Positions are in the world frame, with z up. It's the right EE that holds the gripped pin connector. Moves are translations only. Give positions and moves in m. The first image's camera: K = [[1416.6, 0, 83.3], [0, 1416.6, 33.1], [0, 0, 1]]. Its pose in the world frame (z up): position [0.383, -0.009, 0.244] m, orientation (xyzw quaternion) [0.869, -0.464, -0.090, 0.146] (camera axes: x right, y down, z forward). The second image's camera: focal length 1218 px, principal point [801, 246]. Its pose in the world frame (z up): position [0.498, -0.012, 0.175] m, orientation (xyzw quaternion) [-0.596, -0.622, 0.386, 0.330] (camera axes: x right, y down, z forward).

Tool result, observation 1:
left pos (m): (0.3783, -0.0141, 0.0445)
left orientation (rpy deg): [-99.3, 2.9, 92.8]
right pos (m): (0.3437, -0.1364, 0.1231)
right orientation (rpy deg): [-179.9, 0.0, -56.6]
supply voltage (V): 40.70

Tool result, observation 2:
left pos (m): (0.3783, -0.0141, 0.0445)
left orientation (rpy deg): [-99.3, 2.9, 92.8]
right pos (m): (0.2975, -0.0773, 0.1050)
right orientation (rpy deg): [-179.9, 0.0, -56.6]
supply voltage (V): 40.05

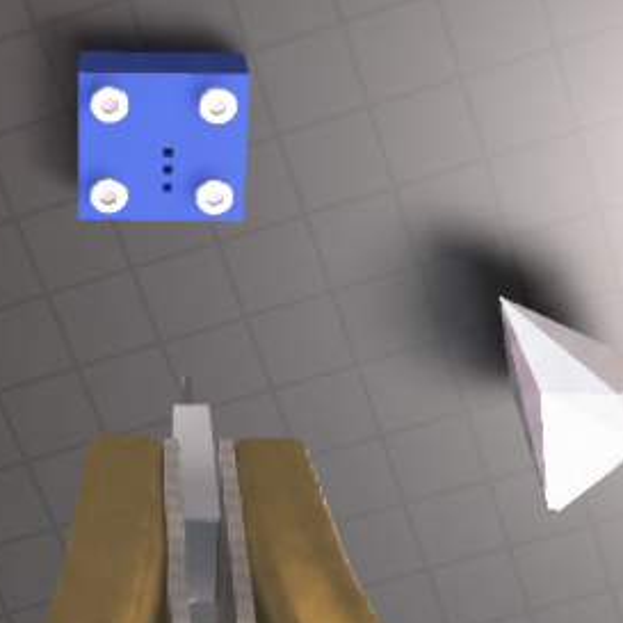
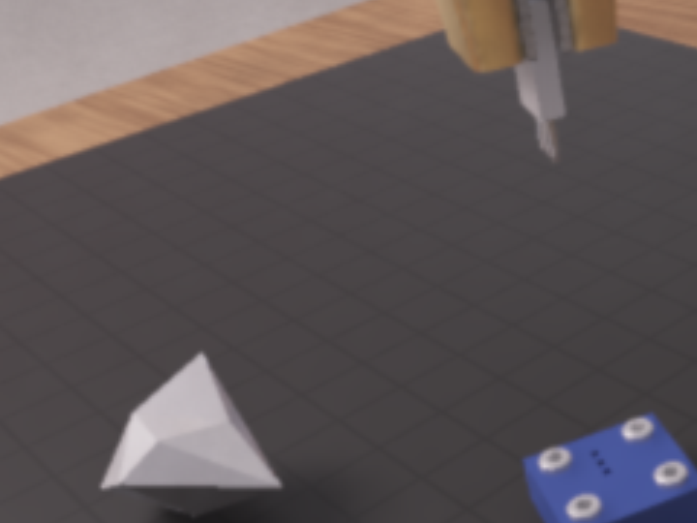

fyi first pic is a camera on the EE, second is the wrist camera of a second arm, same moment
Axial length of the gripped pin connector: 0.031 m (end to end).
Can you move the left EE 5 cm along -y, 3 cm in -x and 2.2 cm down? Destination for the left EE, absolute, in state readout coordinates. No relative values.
(0.3483, -0.0641, 0.0225)

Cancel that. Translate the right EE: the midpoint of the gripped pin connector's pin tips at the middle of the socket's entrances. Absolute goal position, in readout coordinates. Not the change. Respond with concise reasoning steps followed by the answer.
Now at (0.2975, -0.0773, 0.1050)
Move by (-0.0001, -0.0001, -0.0722)
x: 0.2975 - 0.0001 = 0.2974
y: -0.0773 - 0.0001 = -0.0774
z: 0.1050 - 0.0722 = 0.0328
Answer: (0.2974, -0.0774, 0.0328)

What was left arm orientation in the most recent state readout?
[-99.3, 2.9, 92.8]

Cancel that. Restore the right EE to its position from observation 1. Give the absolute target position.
(0.3437, -0.1364, 0.1231)
